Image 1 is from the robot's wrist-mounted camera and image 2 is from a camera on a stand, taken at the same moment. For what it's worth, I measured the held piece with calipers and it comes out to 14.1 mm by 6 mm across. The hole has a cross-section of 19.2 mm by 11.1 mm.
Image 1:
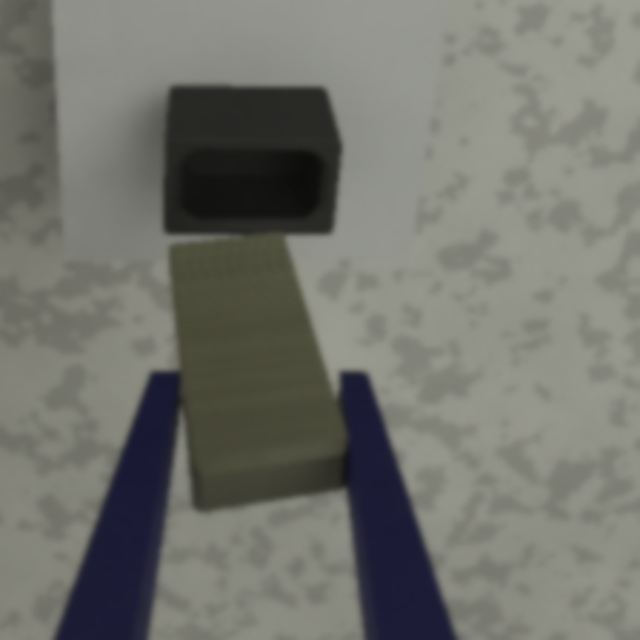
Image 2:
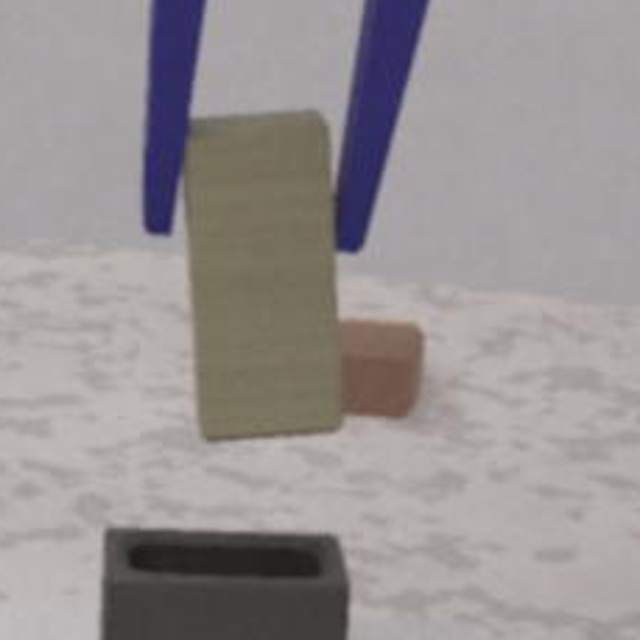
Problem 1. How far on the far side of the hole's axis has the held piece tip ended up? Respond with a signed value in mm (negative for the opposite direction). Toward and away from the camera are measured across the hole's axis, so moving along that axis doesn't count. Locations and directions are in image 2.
0
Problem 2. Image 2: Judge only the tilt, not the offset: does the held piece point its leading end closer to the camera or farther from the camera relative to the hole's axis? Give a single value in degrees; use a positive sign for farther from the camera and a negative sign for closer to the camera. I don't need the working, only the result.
3
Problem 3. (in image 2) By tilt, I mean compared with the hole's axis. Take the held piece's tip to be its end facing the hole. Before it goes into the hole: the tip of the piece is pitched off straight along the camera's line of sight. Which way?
Away from the lens
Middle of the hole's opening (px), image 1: (252, 189)
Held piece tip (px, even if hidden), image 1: (226, 254)
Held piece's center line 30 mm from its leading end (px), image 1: (269, 465)
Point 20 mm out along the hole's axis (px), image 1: (261, 294)
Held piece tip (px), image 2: (269, 431)
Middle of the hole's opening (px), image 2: (225, 554)
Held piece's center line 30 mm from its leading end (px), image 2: (254, 137)
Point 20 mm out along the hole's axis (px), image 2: (235, 360)
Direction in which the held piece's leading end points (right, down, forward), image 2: [0.06, 0.97, 0.23]
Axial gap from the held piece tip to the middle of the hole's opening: 13 mm
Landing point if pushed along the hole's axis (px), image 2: (263, 555)
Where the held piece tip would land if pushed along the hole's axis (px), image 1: (224, 190)
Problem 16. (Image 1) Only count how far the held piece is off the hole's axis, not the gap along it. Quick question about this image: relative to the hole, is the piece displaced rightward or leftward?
It's displaced leftward.
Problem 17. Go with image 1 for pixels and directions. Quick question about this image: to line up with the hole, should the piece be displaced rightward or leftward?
It should be displaced rightward.
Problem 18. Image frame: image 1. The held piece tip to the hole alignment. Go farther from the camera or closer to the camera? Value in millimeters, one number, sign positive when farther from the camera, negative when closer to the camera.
0
